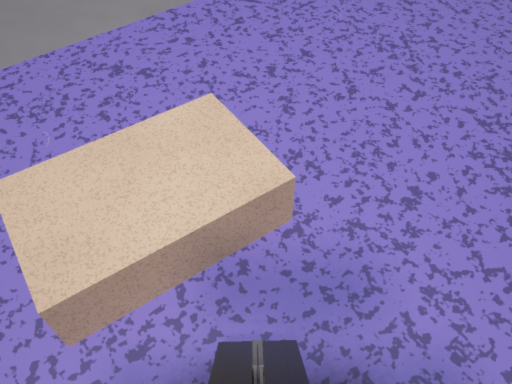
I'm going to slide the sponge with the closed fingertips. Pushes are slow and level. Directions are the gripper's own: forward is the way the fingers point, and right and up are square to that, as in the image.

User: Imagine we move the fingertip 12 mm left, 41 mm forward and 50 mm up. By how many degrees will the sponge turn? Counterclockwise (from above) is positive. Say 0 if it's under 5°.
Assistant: 20
